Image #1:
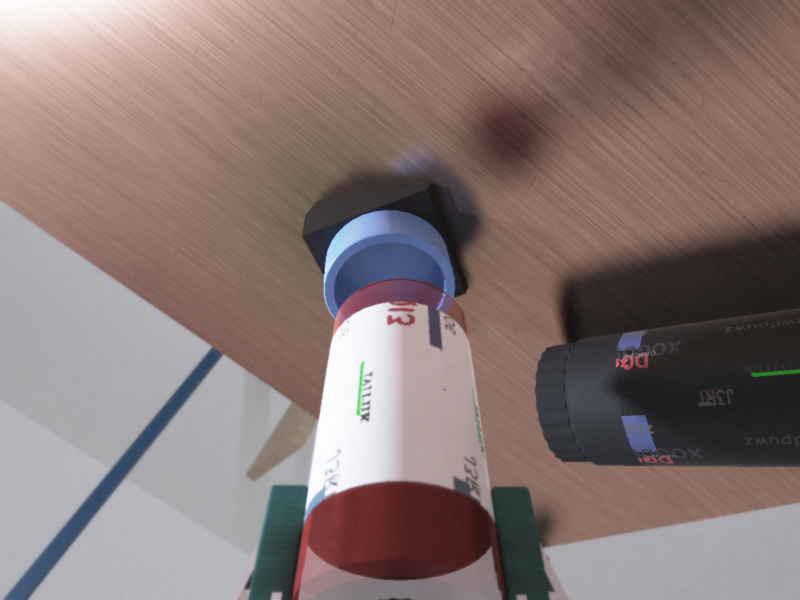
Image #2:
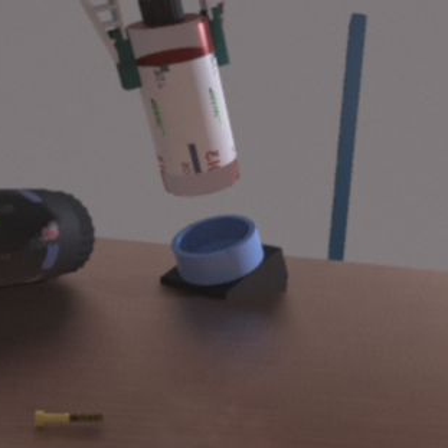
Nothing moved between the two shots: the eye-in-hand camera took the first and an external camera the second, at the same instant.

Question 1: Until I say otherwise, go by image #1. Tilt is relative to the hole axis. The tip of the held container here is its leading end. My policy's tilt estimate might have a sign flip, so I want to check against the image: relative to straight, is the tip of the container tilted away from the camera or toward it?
The tip is tilted toward the camera.
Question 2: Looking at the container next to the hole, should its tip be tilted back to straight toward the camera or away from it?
Its tip should be tilted back away from the camera.
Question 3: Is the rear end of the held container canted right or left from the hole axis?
left
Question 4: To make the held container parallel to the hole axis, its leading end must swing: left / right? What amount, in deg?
left, 4 degrees
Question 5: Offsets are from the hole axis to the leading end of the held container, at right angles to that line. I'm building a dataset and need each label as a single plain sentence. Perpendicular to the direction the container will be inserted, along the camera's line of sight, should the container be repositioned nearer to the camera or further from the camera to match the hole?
It should be repositioned further from the camera.
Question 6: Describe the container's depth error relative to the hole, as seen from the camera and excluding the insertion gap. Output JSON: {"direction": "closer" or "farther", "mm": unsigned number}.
{"direction": "closer", "mm": 11.1}
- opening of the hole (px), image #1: [390, 291]
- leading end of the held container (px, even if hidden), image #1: [400, 327]
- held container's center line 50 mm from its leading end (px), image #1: [399, 457]
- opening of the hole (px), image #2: [213, 235]
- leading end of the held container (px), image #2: [203, 183]
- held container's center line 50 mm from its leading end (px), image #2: [182, 96]
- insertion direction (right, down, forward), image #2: [0.13, 0.80, 0.58]
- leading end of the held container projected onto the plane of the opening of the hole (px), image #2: [220, 241]
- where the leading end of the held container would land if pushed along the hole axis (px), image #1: [393, 267]
